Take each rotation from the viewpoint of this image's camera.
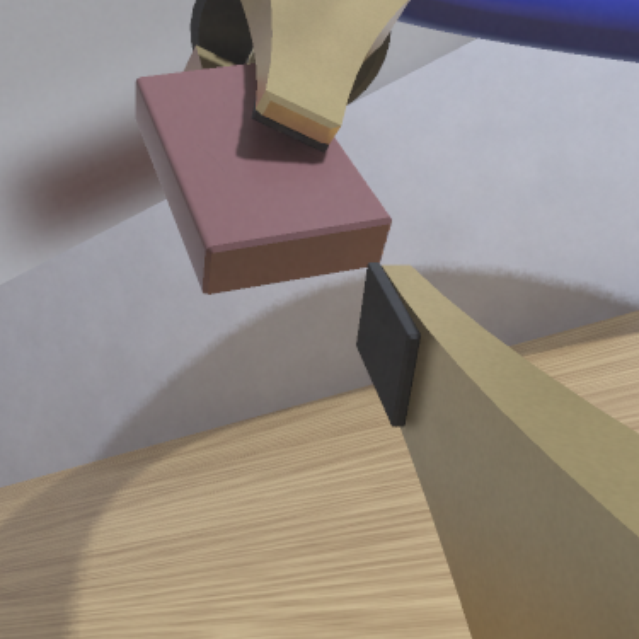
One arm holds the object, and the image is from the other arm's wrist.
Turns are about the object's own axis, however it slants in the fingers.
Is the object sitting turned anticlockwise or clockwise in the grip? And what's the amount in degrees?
Anticlockwise, 22°
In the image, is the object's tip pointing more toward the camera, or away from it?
Toward
